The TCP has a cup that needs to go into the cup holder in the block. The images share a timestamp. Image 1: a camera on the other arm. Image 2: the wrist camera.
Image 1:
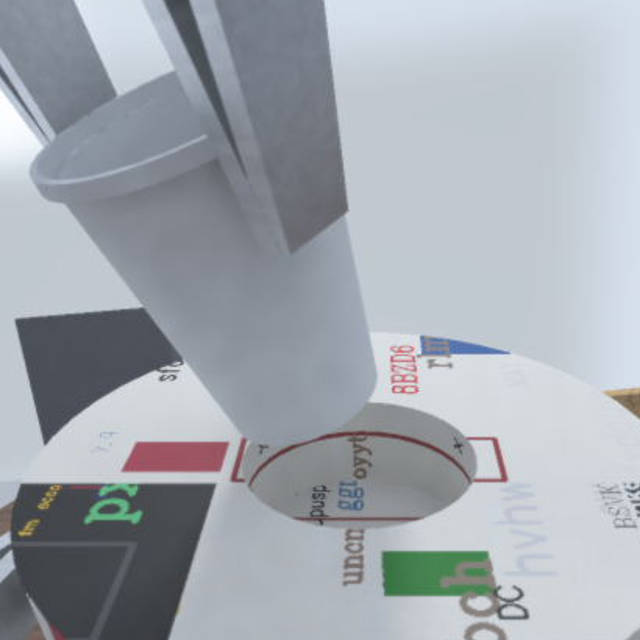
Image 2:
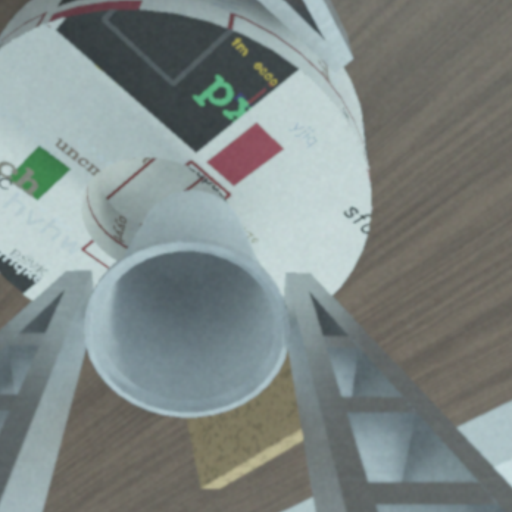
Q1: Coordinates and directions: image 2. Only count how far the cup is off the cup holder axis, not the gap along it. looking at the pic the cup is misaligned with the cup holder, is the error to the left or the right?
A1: to the right
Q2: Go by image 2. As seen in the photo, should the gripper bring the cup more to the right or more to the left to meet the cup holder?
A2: It should bring it more to the left.
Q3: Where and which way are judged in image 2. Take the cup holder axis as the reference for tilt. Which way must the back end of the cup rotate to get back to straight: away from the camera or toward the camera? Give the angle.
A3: Away from the camera, 19°
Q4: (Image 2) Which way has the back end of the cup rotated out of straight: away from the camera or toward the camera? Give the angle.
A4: Toward the camera, 19°
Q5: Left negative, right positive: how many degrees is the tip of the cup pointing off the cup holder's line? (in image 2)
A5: -2°
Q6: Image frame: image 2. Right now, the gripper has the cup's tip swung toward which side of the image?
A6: Left
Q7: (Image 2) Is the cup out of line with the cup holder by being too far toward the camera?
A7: Yes
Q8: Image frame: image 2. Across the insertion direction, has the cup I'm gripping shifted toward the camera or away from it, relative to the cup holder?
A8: It has shifted toward the camera.
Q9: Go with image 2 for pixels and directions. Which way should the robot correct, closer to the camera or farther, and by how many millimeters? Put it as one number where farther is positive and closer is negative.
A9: +4.3 mm
